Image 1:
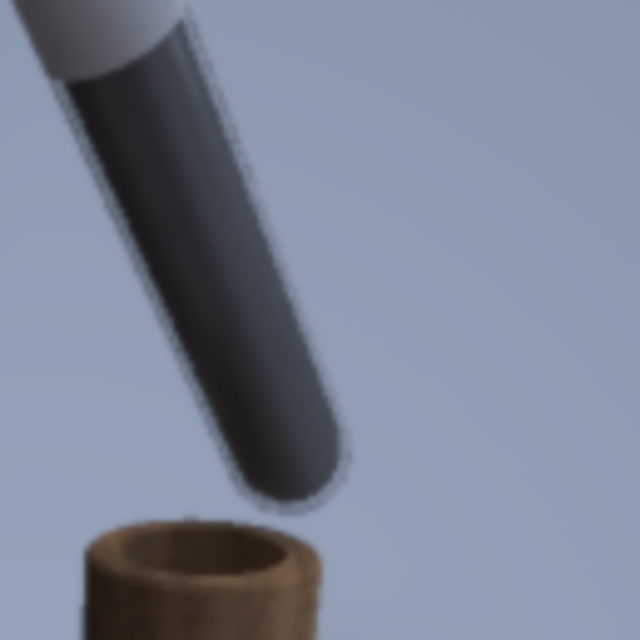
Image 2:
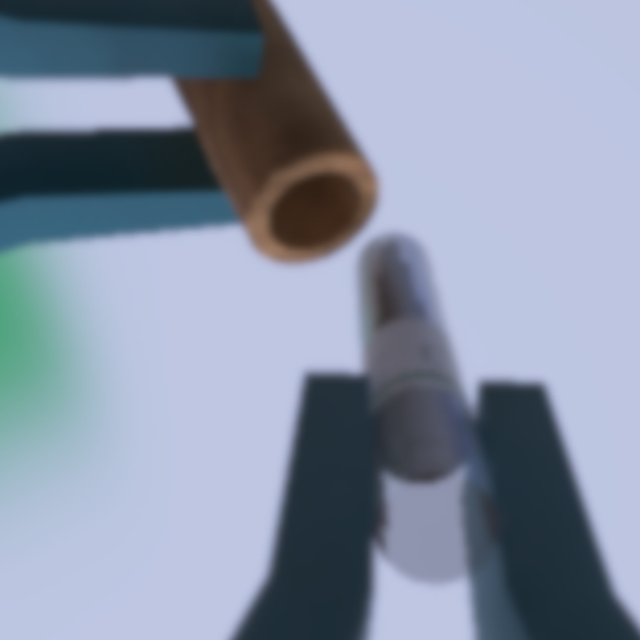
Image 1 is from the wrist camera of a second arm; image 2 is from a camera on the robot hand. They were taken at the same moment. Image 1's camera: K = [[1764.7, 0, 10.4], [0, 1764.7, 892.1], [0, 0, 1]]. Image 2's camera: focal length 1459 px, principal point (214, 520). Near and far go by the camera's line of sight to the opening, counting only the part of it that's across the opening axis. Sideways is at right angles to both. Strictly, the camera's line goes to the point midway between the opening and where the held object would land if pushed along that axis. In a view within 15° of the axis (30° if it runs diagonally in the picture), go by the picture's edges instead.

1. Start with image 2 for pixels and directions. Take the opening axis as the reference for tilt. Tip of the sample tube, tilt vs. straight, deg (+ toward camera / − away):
-34°
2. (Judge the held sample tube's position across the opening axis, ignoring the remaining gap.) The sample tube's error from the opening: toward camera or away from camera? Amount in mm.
Away from camera, 12 mm.
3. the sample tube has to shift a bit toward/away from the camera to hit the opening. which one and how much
toward, 12 mm
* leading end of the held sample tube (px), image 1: (307, 496)
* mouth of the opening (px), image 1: (203, 550)
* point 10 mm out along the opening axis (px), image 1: (213, 397)
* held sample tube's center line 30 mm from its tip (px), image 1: (154, 129)
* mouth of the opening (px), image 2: (314, 212)
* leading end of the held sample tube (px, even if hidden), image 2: (391, 261)
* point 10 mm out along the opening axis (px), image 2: (346, 271)
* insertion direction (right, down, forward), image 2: [-0.30, -0.76, 0.58]
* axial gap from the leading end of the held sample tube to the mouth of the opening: 1 mm
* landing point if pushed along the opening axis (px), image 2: (388, 255)
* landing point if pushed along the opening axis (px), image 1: (306, 509)
